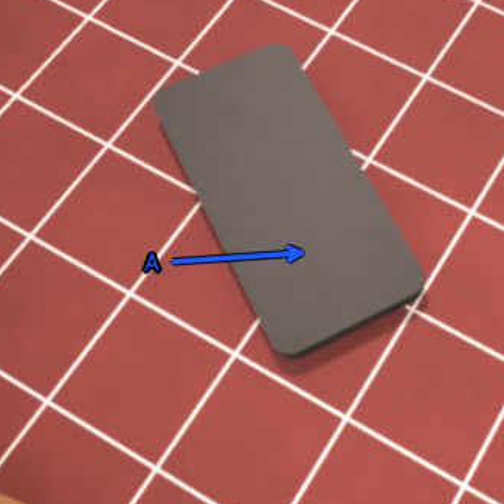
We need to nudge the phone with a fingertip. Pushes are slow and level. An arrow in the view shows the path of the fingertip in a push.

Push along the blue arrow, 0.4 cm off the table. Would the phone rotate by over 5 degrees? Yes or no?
Yes
